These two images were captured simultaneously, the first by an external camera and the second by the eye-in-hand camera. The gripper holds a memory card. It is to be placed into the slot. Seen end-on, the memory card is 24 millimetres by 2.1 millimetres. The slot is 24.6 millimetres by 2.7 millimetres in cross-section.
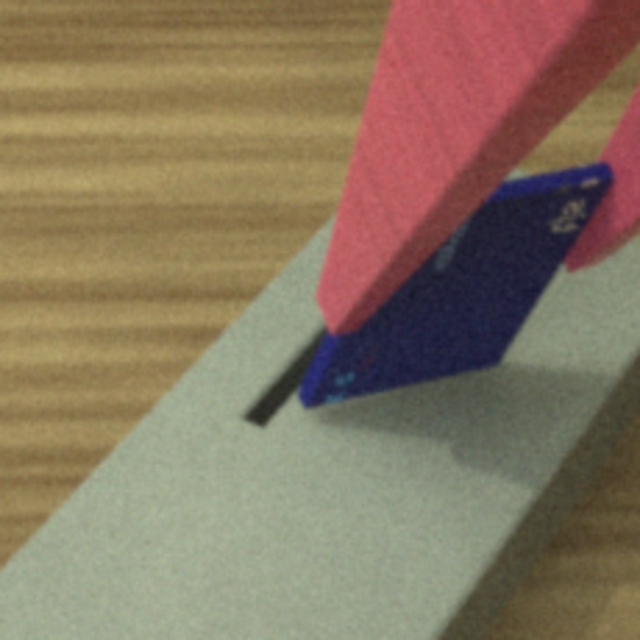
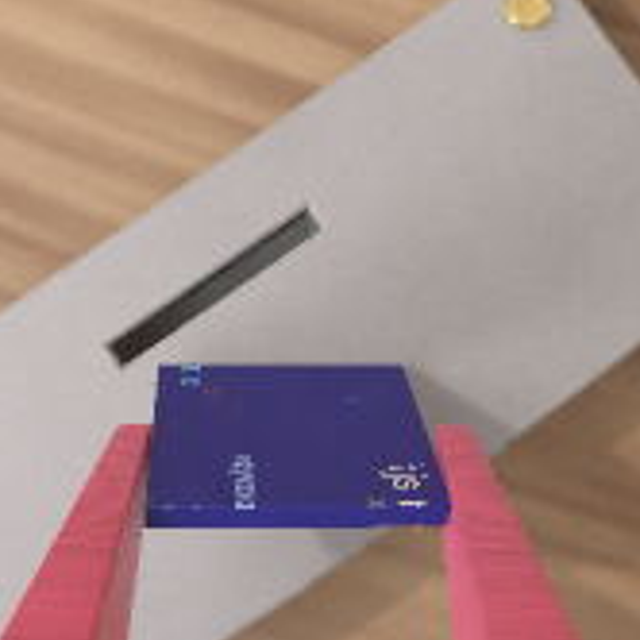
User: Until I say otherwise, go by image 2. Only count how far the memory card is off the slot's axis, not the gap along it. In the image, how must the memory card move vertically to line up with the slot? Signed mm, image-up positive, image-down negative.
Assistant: +8.7 mm

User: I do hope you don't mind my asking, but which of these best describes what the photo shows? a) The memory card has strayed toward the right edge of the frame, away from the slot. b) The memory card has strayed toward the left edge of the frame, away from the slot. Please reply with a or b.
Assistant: a

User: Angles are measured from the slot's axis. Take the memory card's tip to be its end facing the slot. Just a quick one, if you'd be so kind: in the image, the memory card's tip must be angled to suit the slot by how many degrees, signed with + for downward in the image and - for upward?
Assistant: +19°

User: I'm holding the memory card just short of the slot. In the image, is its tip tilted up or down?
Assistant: Up

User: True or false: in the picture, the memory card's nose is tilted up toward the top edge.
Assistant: True

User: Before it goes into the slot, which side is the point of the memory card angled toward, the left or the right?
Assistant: It's angled toward the left.

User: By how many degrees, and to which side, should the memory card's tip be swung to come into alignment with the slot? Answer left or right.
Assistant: 3 degrees, right

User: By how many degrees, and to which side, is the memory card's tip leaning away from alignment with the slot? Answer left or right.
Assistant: 3 degrees, left

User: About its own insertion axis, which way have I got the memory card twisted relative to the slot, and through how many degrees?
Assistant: Clockwise, through 36 degrees.

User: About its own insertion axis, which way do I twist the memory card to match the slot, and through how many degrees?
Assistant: Counterclockwise, through 36 degrees.
